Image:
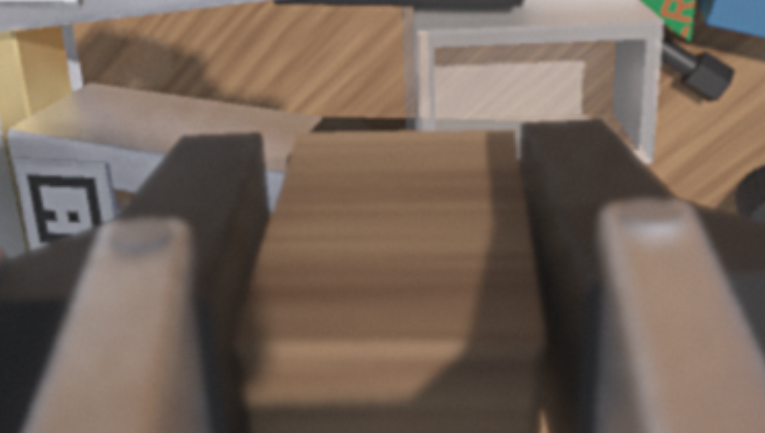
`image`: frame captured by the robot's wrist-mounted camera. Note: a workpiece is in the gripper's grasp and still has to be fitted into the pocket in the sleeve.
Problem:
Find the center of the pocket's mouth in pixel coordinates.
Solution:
(538, 100)

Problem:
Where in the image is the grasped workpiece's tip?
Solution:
(407, 175)

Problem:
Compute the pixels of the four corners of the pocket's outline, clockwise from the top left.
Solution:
(433, 47), (646, 38), (639, 150), (435, 158)

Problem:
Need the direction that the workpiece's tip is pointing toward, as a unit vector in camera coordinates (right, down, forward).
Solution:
[0.05, -0.50, 0.86]

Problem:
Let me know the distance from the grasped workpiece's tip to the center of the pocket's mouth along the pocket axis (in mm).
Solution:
22.1

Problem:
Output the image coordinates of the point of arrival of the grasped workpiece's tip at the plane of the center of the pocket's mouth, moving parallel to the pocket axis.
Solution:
(403, 118)

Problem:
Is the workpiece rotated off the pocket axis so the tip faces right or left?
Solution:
Right

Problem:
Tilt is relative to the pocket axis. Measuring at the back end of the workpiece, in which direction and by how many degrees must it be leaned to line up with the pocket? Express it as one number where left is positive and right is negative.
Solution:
-5.0°

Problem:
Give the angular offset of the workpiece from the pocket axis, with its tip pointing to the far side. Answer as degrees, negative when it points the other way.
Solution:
-4.6

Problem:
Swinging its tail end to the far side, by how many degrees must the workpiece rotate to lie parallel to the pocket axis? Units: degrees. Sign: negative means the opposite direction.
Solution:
-4.6

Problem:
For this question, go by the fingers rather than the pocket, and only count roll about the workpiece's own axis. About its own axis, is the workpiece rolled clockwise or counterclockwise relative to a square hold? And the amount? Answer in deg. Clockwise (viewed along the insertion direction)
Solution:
0.2 deg counterclockwise

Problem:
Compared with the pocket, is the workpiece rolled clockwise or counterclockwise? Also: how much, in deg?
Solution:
0.0 deg
